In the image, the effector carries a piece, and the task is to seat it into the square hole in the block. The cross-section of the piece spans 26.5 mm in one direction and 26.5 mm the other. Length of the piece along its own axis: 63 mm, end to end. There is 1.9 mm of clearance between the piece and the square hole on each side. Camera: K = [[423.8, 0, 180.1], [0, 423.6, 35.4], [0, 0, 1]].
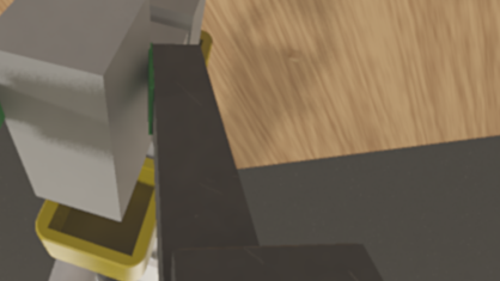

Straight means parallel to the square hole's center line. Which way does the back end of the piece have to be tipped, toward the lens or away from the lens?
Toward the lens
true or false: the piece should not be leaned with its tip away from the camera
false
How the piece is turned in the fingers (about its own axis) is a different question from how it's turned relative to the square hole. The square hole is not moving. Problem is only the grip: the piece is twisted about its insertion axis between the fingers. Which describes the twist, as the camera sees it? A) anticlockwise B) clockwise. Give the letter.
B
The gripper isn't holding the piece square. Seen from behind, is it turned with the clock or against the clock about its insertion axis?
It's turned with the clock.
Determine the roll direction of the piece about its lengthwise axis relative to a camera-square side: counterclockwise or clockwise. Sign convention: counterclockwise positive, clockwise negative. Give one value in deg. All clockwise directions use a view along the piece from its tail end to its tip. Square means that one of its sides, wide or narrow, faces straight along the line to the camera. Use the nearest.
-32.8
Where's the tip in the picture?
(96, 168)
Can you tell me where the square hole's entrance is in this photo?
(106, 198)
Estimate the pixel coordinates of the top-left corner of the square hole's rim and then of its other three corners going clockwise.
(84, 148), (160, 171), (132, 256), (47, 228)
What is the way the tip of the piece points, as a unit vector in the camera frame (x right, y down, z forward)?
[-0.04, 0.72, 0.69]
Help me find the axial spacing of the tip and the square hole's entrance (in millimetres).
24.7
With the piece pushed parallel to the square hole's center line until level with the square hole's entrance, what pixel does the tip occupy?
(102, 196)
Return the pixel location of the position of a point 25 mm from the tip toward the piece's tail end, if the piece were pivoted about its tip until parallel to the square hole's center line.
(89, 129)
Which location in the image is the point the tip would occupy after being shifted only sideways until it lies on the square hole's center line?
(101, 169)
